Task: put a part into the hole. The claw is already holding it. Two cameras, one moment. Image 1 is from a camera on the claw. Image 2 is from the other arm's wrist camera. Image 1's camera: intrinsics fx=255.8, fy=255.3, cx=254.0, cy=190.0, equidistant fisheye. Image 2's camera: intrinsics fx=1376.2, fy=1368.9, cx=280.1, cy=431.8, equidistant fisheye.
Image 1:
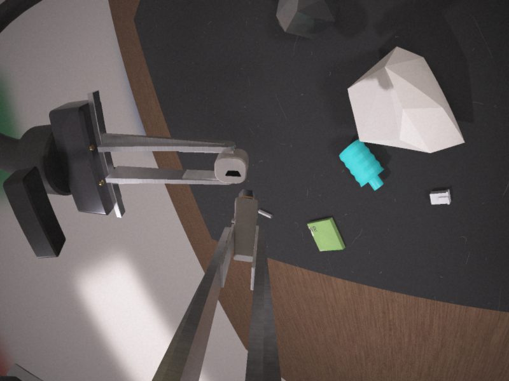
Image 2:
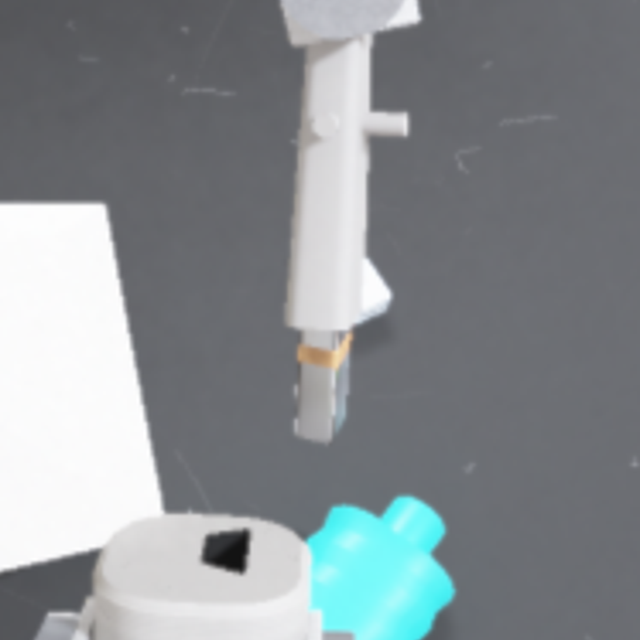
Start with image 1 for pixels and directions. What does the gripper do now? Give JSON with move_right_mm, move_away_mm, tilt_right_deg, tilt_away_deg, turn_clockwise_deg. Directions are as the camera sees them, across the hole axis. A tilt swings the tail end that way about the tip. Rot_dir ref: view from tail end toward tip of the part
{"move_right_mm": -12.9, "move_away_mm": -7.0, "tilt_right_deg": -3, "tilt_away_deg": 1, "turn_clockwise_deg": -8}
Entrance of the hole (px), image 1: (233, 173)
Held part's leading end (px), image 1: (247, 192)
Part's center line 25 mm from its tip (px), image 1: (246, 213)
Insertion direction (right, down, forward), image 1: [0.06, -0.54, 0.84]
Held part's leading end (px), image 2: (319, 429)
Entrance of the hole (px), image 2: (225, 549)
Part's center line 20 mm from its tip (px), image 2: (329, 248)
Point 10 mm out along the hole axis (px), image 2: (229, 460)
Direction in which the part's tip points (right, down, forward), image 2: [-0.05, 0.96, 0.28]
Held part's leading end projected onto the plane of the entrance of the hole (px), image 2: (313, 512)
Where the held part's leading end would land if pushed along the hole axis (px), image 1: (248, 185)
